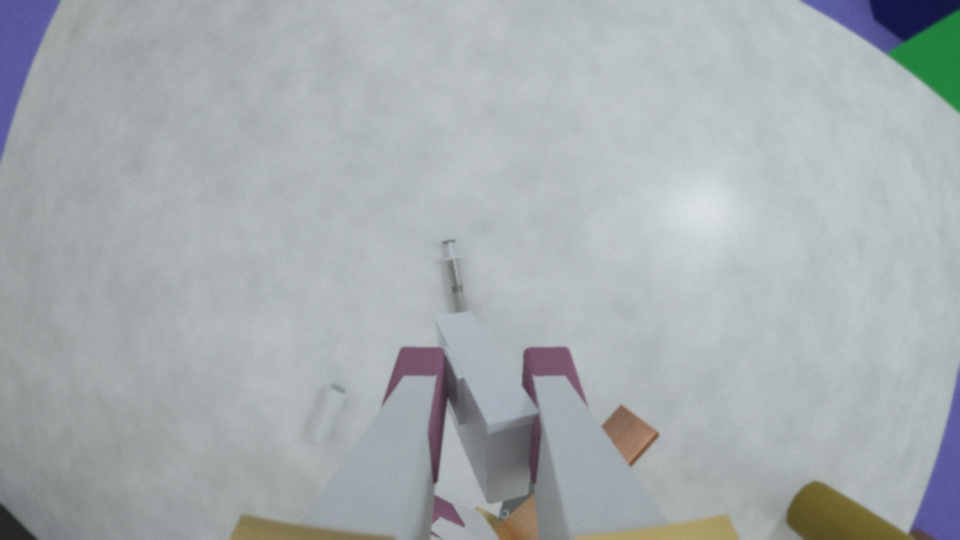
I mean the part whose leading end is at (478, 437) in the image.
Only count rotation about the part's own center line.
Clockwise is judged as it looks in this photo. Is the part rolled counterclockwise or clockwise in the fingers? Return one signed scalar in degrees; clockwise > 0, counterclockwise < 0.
-17.8
